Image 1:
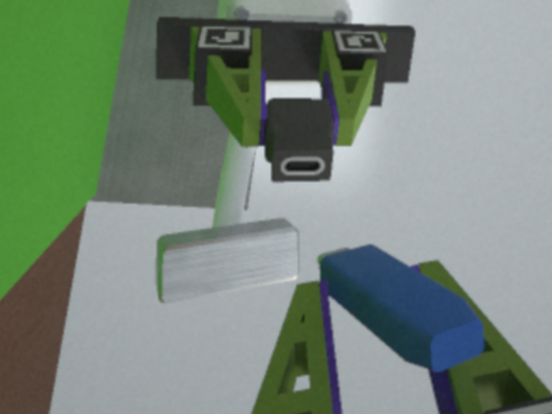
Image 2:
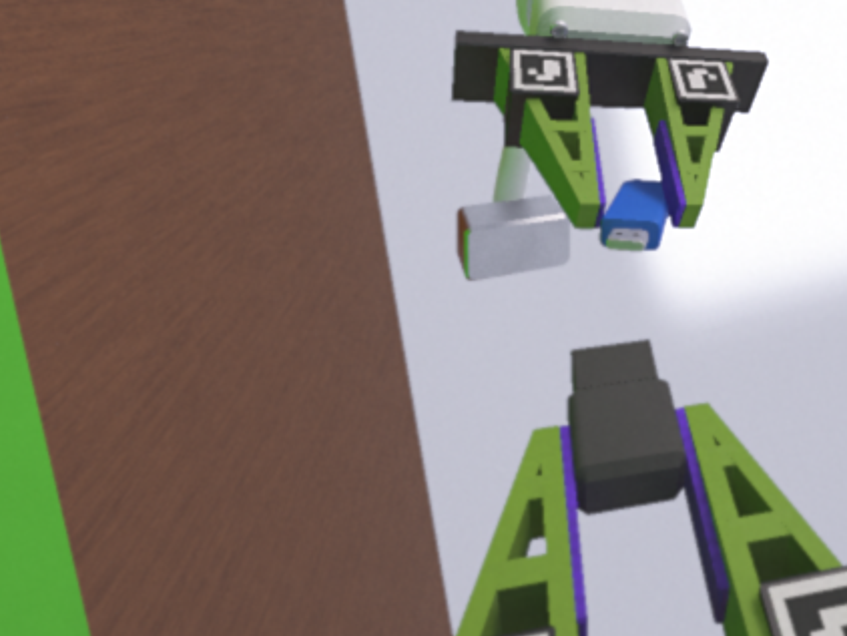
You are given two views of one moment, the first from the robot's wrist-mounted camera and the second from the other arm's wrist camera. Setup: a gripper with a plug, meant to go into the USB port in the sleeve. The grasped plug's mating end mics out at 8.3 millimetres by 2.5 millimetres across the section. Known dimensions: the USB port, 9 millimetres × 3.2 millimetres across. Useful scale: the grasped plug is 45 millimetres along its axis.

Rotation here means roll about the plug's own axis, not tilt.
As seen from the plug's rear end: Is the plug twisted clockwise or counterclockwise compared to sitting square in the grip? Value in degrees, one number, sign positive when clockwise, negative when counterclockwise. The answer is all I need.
+3
